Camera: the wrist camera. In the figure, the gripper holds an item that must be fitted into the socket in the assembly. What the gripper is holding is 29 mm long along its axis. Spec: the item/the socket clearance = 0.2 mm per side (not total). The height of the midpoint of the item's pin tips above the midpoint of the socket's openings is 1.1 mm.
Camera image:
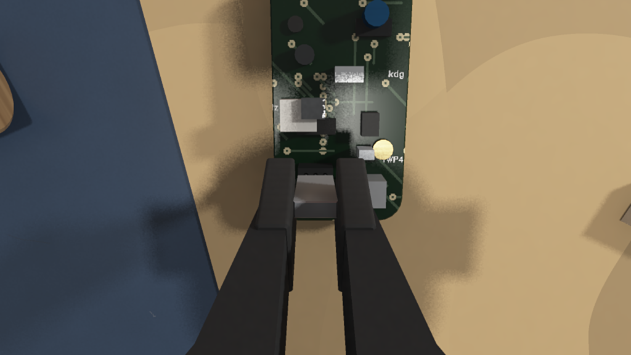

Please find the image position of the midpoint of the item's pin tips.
(315, 176)
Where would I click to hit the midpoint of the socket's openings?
(315, 176)
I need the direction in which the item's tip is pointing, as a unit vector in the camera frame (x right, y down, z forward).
[0.00, -0.23, 0.97]
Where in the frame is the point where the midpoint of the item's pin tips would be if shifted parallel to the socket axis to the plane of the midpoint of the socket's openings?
(315, 175)
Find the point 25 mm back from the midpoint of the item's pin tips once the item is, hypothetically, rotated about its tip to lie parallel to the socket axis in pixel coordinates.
(315, 204)
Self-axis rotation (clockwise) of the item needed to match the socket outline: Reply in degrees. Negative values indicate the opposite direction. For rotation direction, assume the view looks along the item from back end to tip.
0.0
